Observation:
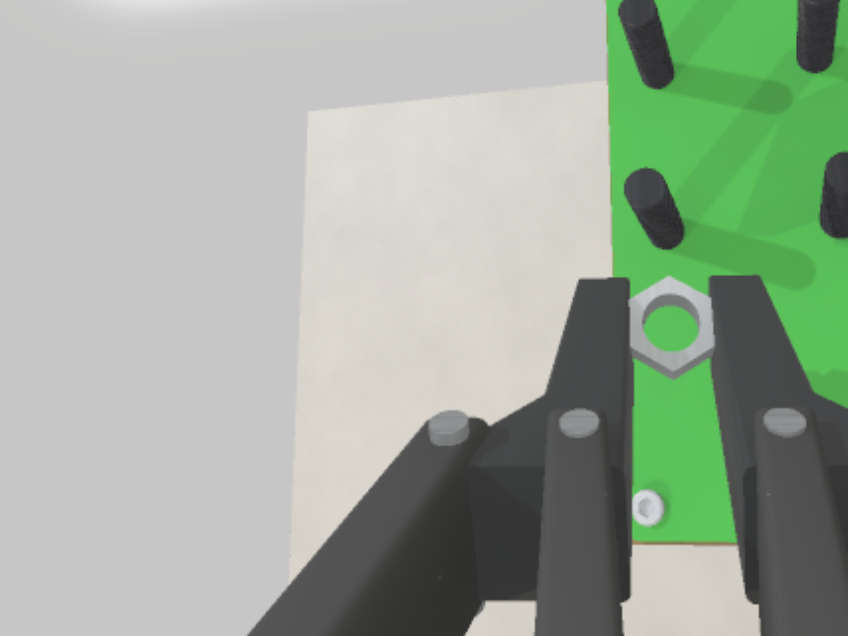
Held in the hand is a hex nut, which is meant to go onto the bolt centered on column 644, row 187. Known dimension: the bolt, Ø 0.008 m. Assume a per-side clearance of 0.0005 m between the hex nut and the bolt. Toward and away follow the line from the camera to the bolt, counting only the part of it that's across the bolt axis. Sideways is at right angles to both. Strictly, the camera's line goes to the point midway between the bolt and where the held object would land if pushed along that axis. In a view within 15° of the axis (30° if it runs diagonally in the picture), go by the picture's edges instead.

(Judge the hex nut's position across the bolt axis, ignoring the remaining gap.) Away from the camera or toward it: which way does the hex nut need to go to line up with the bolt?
away
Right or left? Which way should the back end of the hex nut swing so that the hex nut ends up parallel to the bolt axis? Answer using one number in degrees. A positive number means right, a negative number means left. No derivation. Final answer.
-9
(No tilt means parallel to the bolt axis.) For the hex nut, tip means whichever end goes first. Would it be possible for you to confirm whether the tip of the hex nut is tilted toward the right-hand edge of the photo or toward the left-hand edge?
It is tilted toward the left-hand edge.
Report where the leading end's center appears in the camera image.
(671, 333)
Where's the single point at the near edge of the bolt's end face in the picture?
(655, 205)
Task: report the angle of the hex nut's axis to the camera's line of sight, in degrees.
14
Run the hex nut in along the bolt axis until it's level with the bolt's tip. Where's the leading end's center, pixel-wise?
(671, 334)
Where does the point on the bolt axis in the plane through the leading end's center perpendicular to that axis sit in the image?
(643, 185)
